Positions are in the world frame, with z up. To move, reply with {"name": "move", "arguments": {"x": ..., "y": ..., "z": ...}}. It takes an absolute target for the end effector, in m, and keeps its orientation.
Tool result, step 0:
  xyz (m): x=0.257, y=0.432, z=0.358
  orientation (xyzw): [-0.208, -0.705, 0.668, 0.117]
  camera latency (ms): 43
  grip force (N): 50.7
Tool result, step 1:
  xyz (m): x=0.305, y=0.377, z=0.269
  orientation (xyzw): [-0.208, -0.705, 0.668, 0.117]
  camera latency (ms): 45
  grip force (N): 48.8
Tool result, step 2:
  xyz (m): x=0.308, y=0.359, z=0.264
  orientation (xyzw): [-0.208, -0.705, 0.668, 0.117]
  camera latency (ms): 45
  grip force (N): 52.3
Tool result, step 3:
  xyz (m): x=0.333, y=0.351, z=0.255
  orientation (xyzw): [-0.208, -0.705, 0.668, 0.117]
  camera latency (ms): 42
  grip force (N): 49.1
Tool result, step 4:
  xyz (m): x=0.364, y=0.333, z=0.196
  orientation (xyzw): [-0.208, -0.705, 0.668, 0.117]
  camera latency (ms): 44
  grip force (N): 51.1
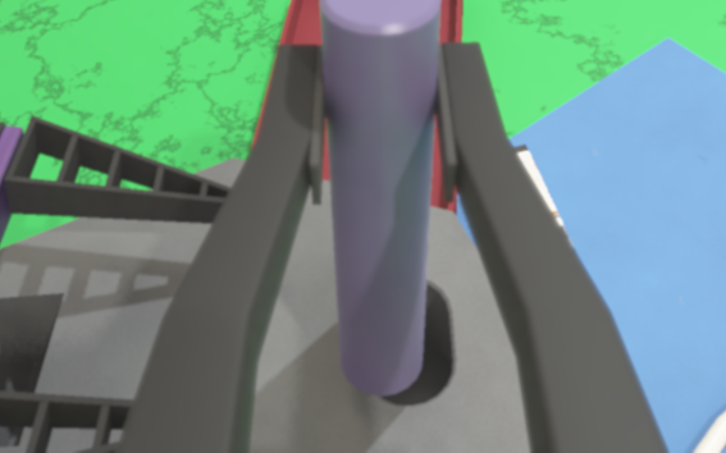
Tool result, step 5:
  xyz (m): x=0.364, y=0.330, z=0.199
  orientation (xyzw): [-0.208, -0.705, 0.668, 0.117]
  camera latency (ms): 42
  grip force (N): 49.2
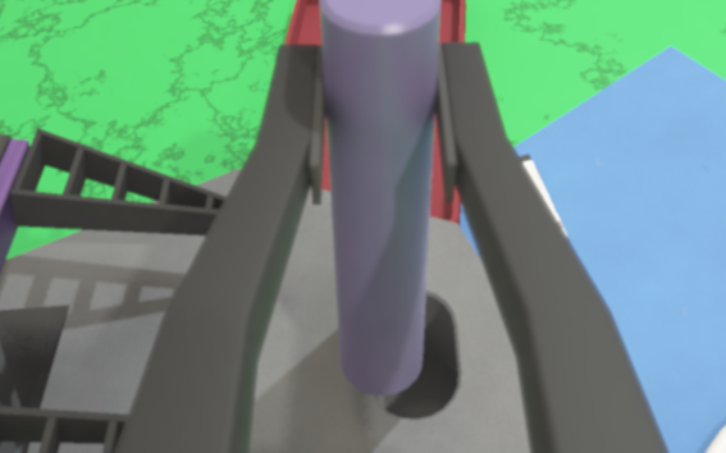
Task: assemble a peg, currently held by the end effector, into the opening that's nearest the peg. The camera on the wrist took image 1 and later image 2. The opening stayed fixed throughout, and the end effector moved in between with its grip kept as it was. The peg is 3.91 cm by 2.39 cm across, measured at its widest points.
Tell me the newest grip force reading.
49.2 N
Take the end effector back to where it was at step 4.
{"name": "move", "arguments": {"x": 0.364, "y": 0.333, "z": 0.196}}
